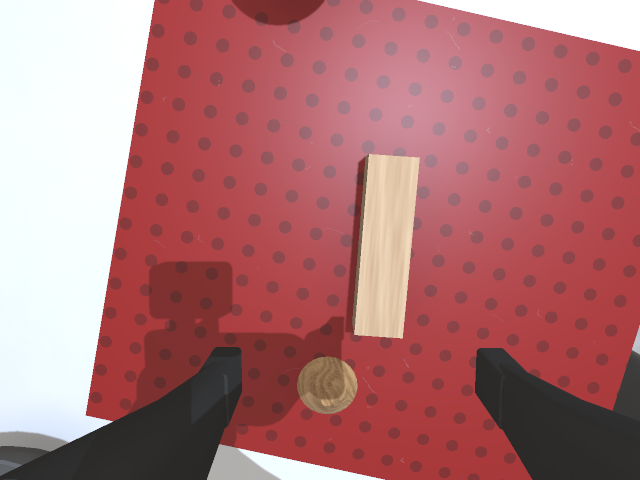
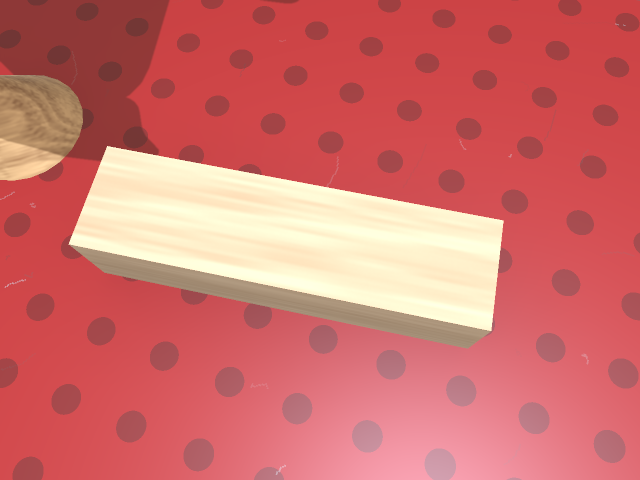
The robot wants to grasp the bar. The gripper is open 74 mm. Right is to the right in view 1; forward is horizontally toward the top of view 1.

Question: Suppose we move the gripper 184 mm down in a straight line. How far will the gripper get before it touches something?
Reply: All the way
